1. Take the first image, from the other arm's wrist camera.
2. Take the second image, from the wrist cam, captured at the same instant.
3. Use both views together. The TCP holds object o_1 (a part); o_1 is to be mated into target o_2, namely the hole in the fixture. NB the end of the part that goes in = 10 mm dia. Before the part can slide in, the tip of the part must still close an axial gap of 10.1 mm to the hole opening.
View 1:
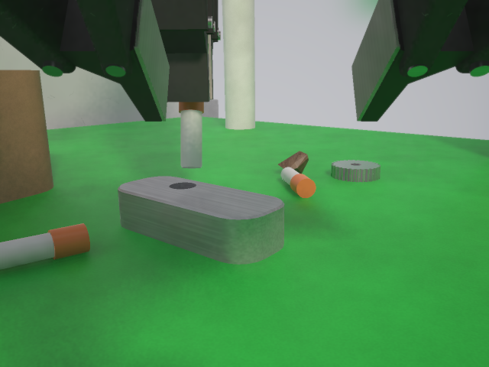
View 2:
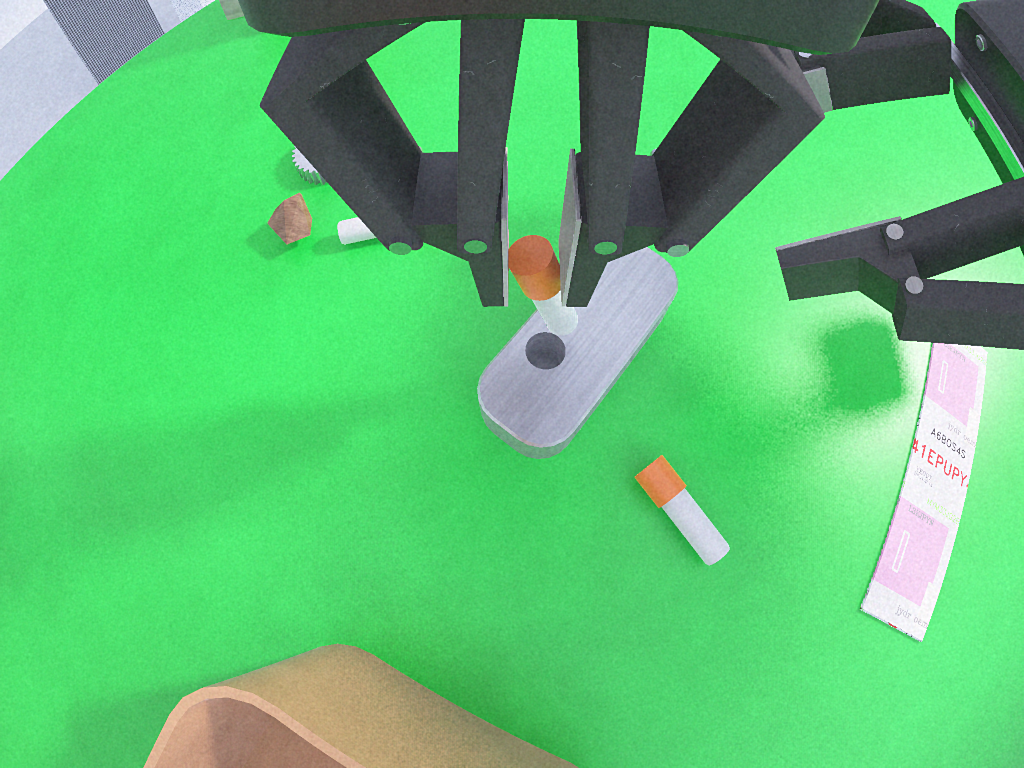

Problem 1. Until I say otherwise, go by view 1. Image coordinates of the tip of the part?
[191, 167]
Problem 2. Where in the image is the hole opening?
[182, 185]
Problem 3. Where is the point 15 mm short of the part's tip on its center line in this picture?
[191, 136]
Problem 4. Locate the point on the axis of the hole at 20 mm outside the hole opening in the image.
[180, 145]
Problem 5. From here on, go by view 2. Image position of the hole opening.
[545, 350]
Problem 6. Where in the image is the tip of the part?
[563, 322]
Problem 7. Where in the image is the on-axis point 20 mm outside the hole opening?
[549, 323]
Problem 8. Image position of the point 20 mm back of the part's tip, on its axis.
[548, 292]
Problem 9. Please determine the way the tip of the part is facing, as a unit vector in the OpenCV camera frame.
[0.29, 0.32, 0.90]
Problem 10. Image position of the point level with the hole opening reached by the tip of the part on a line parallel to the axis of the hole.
[560, 335]
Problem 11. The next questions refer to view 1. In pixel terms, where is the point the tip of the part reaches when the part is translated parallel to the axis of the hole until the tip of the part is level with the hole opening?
[192, 188]
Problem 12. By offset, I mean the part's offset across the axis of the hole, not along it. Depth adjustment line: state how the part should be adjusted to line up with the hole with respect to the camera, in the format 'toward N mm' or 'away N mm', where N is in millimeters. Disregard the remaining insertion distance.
away 5.8 mm
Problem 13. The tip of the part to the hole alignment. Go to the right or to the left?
Left
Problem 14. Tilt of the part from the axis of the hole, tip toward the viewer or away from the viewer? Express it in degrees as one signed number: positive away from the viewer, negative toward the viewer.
-17
